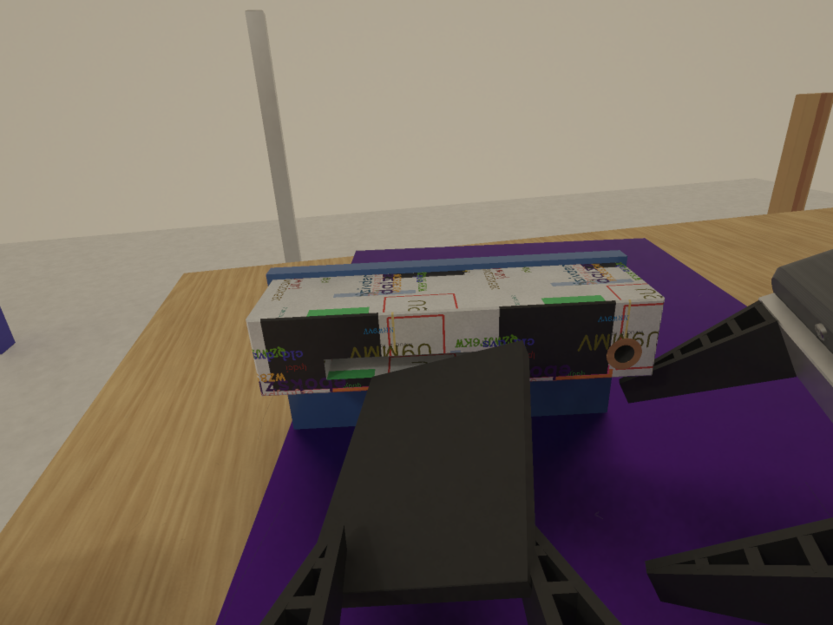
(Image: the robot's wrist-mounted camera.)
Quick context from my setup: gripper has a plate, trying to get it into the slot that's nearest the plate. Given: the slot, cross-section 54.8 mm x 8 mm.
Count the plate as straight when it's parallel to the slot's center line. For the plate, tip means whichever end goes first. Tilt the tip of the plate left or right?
Left
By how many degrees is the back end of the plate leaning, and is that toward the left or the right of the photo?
11.0°, toward the left.
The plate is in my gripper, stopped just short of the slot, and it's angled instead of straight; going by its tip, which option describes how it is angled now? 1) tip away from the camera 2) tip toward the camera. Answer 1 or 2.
2
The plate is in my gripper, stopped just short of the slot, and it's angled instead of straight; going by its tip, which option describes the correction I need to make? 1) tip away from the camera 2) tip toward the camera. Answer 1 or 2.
1
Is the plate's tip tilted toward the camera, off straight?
Yes.
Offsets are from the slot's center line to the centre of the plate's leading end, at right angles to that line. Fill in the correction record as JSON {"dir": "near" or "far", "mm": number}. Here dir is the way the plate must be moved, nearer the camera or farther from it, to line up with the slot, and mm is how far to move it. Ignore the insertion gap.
{"dir": "far", "mm": 3}
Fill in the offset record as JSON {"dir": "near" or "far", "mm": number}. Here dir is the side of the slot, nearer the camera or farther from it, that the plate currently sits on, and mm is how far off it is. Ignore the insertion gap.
{"dir": "near", "mm": 3}
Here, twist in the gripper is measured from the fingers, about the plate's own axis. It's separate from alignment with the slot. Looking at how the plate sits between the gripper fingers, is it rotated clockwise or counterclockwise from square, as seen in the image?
Counterclockwise
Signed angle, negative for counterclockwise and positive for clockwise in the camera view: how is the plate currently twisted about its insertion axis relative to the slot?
-21.3°
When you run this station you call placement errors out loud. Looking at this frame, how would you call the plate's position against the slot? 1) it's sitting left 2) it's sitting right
2
